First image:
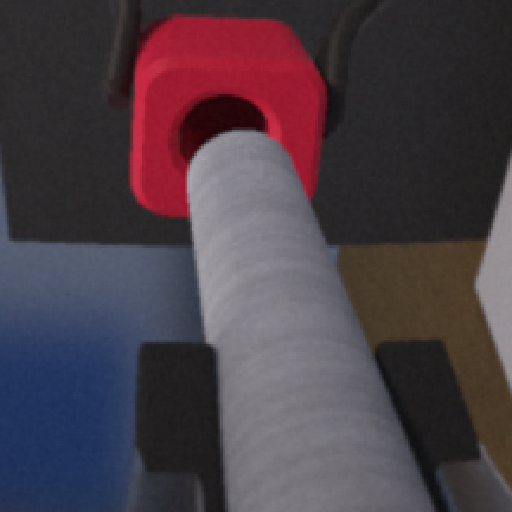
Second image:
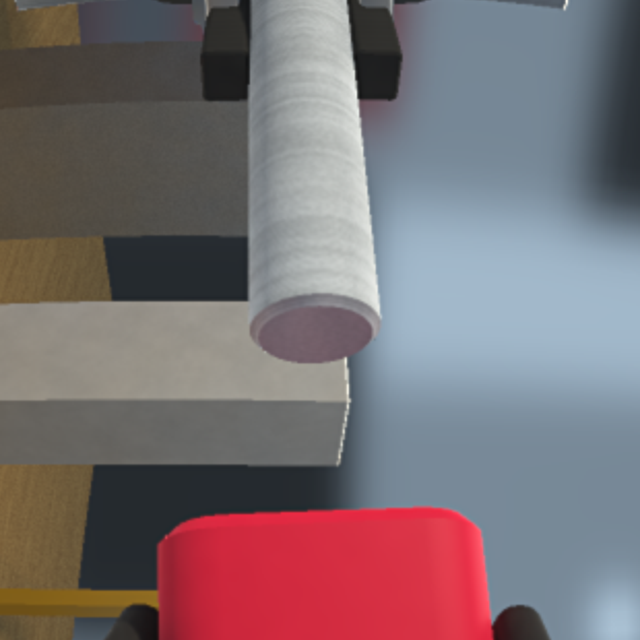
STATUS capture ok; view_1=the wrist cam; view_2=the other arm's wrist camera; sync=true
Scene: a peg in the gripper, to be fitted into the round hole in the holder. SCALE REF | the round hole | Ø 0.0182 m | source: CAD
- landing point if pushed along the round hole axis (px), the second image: [327, 536]
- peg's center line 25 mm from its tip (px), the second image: [307, 193]
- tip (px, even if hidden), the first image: [240, 177]
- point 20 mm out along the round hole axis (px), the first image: [234, 185]
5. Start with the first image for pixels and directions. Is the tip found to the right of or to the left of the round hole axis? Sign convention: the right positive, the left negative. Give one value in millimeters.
1.2
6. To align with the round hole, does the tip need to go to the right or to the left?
left
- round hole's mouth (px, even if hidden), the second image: [323, 547]
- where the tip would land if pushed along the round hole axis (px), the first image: [226, 117]
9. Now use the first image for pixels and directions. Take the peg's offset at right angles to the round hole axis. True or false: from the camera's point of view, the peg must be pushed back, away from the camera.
True
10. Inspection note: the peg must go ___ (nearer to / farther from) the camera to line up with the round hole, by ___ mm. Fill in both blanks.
Farther from, 4.8 mm
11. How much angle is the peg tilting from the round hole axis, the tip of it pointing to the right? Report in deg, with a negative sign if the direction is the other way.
-1
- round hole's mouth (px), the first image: [225, 141]
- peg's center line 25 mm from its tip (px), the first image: [259, 250]
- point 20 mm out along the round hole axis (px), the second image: [315, 403]
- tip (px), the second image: [315, 336]
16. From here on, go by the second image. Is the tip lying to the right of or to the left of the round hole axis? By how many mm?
right, 0.5 mm
